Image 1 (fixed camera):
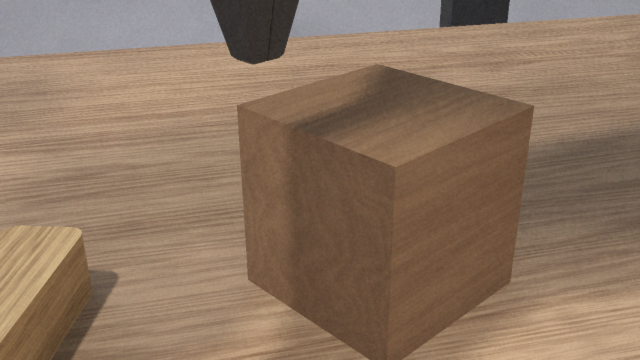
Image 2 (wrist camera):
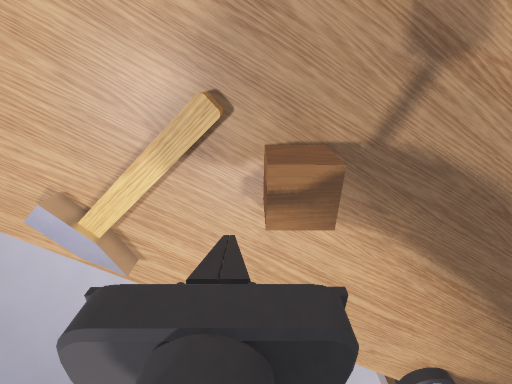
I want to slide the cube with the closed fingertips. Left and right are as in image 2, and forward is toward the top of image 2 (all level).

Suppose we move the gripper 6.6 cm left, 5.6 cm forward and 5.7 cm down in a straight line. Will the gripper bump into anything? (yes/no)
no
